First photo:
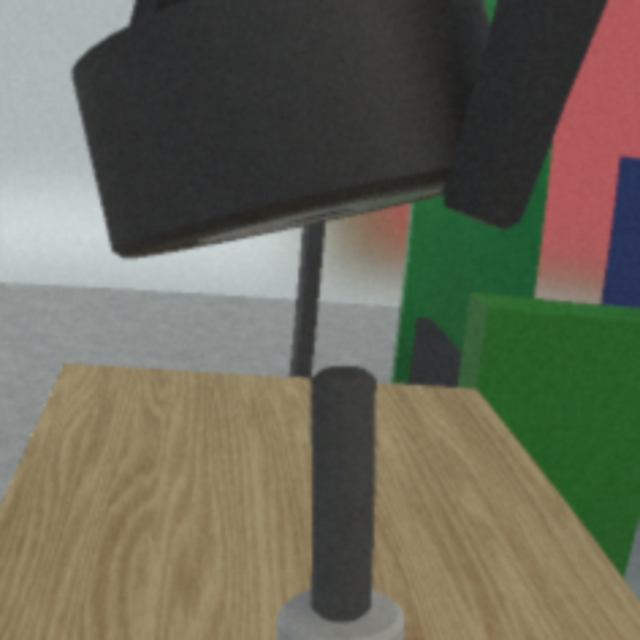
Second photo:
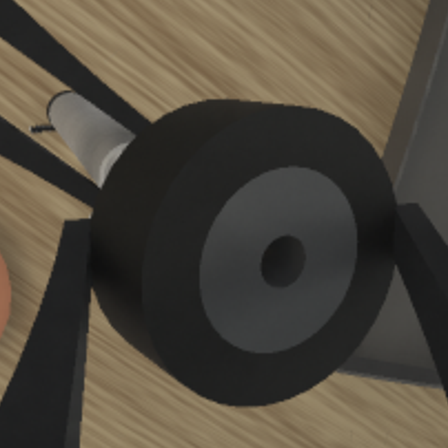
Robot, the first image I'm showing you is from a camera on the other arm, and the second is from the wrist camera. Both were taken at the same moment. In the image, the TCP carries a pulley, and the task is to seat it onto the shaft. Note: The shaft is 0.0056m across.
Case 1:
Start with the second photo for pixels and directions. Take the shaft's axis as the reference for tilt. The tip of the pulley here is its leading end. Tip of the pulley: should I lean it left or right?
Right.
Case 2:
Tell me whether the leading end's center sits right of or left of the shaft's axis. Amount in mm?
3.5 mm right
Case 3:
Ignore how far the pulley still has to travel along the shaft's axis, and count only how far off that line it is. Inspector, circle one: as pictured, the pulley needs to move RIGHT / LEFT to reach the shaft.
Left
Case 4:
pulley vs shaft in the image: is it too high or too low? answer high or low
low
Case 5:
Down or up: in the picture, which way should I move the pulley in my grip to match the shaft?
up
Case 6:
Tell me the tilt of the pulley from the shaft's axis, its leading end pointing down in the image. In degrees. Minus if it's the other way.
2
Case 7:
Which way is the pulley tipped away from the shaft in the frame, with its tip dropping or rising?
dropping
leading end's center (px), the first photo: (320, 216)
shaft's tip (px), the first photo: (343, 372)
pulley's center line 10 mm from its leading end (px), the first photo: (293, 101)
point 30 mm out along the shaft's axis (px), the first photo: (330, 6)
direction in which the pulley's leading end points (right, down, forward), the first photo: [0.22, 0.97, 0.09]
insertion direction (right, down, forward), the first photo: [0.07, 0.96, 0.27]
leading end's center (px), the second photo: (213, 234)
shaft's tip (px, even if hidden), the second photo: (164, 205)
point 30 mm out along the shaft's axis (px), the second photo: (227, 266)
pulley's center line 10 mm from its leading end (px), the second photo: (254, 250)
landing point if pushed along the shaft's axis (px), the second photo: (188, 212)
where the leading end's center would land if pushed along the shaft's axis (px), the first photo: (323, 362)
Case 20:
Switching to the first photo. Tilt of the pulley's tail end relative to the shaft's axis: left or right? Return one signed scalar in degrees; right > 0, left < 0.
-11
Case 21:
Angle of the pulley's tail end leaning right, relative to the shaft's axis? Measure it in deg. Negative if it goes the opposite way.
-11
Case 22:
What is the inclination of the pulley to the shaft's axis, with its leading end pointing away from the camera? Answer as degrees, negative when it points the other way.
-8
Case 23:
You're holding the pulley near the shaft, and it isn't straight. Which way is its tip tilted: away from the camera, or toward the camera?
toward
